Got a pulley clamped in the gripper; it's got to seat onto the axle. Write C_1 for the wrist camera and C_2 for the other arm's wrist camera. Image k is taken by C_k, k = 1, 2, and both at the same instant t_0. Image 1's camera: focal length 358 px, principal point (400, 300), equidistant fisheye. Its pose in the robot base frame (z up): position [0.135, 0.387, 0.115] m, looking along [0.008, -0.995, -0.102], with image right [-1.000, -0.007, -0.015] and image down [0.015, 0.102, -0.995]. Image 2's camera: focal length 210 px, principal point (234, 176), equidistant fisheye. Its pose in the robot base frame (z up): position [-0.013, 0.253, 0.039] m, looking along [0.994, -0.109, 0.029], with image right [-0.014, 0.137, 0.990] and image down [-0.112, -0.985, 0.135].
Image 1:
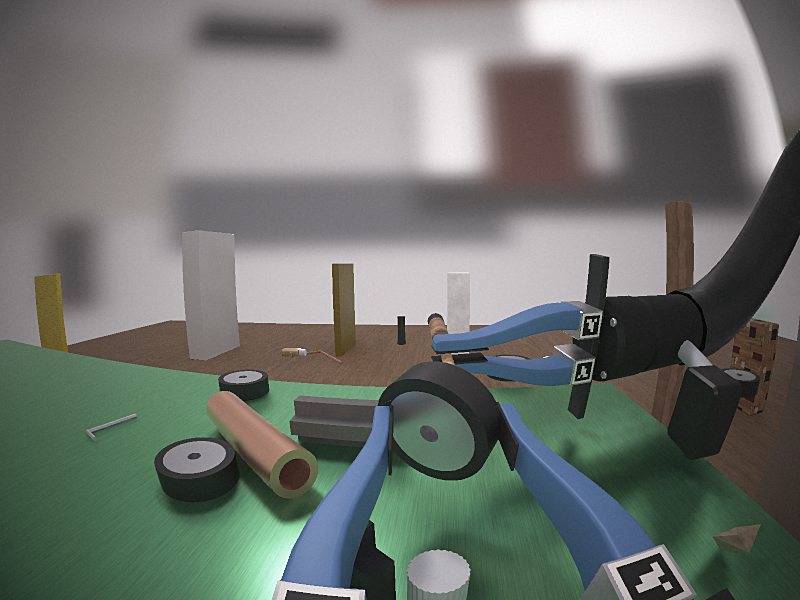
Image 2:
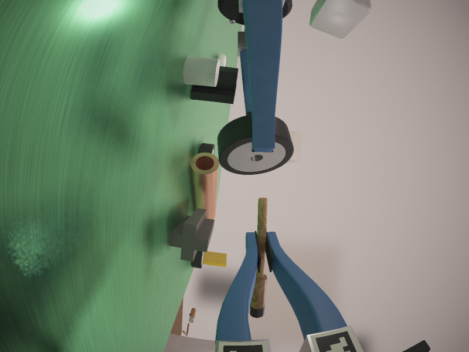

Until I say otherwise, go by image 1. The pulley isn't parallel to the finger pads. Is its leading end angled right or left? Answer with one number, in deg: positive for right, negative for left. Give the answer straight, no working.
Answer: 32.4
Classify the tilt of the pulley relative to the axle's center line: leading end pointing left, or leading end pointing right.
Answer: right
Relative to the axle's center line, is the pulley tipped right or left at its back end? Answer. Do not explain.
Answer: left
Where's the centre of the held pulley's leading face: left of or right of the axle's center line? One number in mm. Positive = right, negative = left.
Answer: -6.3
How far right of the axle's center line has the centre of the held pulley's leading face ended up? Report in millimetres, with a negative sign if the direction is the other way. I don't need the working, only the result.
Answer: -6.3
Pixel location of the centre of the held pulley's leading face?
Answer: (446, 412)
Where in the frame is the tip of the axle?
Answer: (453, 378)
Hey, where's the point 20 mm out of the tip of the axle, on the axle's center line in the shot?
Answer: (459, 399)
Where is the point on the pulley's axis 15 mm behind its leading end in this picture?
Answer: (429, 433)
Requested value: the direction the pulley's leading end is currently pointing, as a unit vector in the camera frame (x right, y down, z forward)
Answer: [0.54, -0.29, 0.79]
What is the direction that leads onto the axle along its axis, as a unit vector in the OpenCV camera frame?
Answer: [0.00, -0.24, 0.97]
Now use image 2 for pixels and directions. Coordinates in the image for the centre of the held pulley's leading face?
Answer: (256, 158)
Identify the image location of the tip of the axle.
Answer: (262, 198)
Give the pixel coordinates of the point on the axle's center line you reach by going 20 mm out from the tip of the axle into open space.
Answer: (263, 165)
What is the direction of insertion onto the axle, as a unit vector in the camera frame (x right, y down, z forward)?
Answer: [0.00, 0.99, 0.11]
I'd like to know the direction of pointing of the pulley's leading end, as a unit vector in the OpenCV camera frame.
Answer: [0.10, 0.89, -0.44]
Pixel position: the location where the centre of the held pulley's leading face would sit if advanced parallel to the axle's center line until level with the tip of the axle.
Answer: (256, 196)
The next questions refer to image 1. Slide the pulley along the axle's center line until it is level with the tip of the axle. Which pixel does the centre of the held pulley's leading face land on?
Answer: (441, 385)
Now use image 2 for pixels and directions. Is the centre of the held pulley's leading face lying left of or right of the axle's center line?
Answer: left
